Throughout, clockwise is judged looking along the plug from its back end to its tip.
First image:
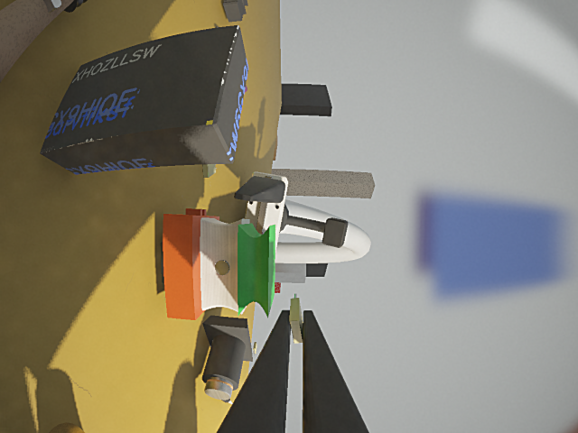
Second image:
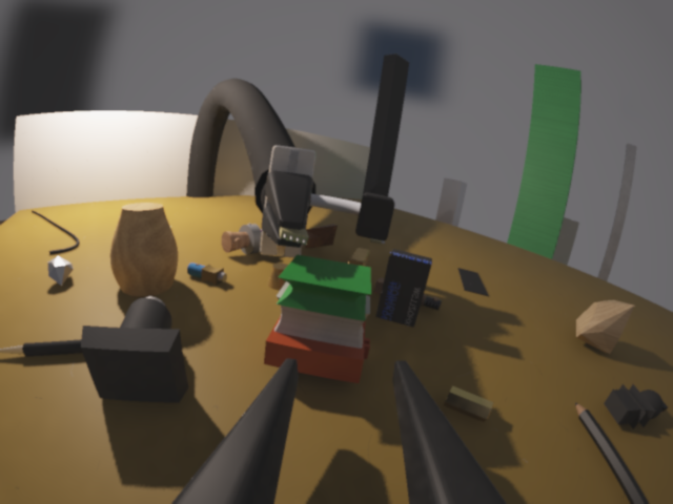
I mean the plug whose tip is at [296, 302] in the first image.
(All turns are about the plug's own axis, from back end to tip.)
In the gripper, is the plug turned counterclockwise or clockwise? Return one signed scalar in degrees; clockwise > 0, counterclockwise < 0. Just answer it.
-8
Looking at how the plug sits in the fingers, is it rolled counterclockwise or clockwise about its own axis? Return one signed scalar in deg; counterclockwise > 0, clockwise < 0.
8
